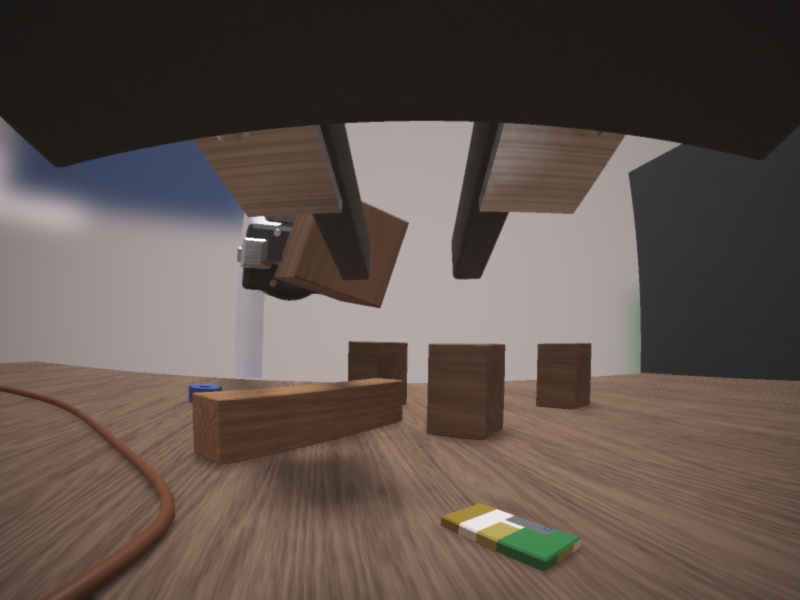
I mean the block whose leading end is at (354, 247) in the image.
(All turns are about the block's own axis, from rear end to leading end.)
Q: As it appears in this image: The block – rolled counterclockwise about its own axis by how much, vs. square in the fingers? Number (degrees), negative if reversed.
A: -15
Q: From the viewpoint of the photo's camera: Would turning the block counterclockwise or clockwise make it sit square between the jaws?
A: Counterclockwise
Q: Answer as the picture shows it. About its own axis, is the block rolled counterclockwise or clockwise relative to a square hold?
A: Clockwise
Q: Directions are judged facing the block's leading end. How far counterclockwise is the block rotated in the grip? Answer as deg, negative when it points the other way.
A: -15
